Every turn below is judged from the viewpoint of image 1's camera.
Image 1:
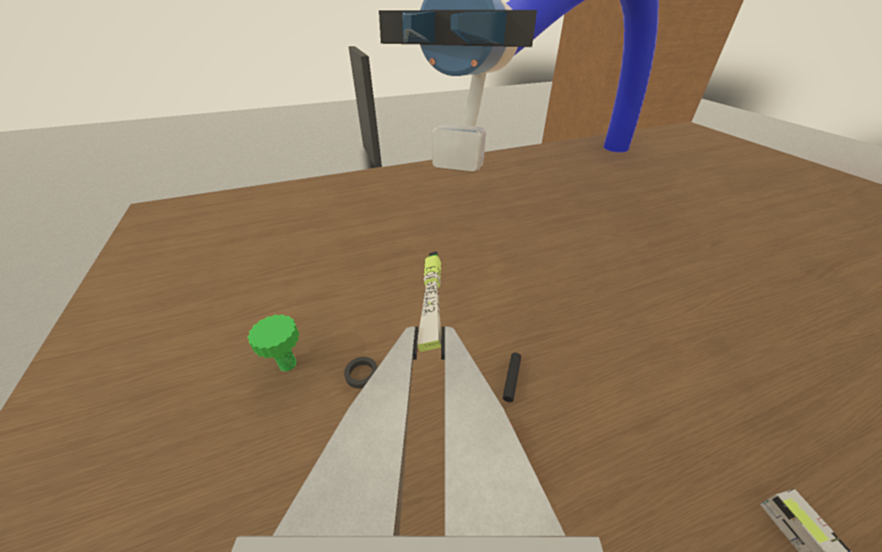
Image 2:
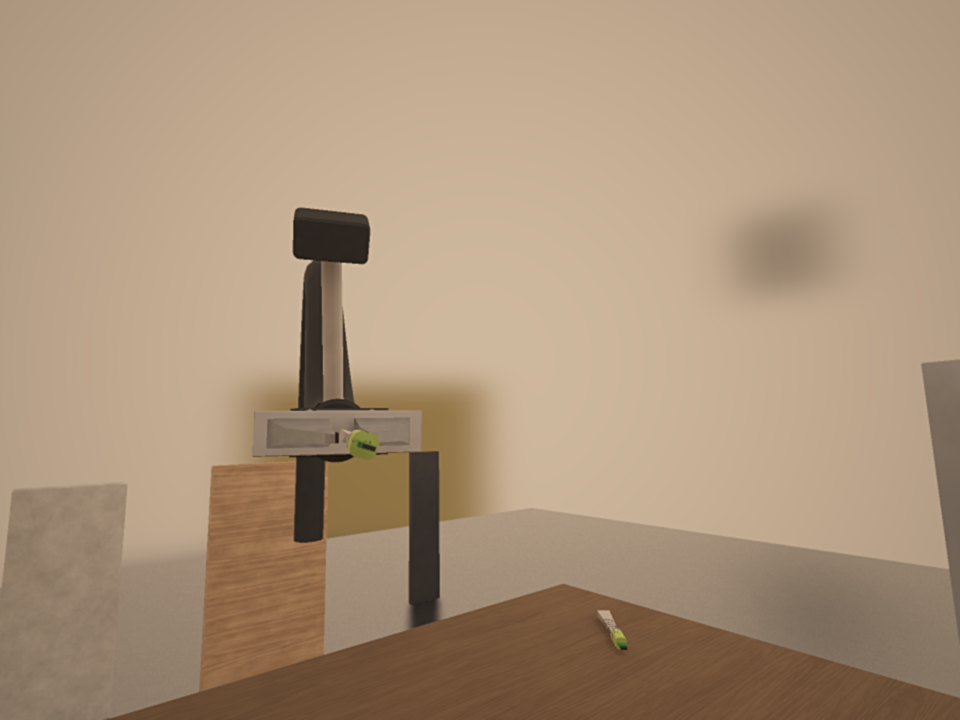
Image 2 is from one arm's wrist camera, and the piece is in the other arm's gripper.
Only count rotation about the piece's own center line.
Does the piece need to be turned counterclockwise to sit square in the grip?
No
